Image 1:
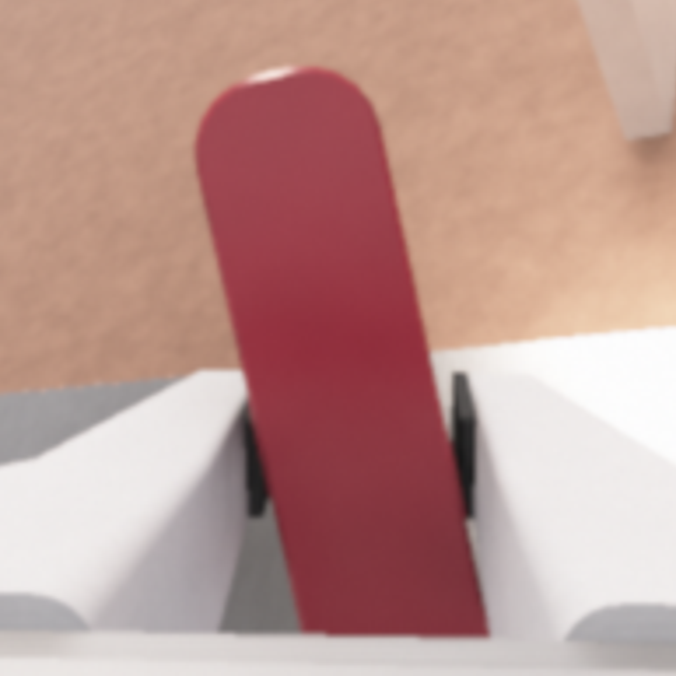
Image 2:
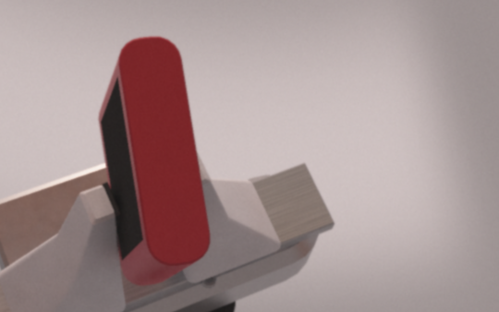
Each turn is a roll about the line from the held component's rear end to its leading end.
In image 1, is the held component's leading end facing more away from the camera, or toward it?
Away
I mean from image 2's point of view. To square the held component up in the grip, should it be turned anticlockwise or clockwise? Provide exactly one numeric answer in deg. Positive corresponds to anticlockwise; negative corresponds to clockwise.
13
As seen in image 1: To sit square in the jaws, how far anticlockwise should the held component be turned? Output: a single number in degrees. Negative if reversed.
-13
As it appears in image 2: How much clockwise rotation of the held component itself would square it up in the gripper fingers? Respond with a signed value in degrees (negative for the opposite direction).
-13
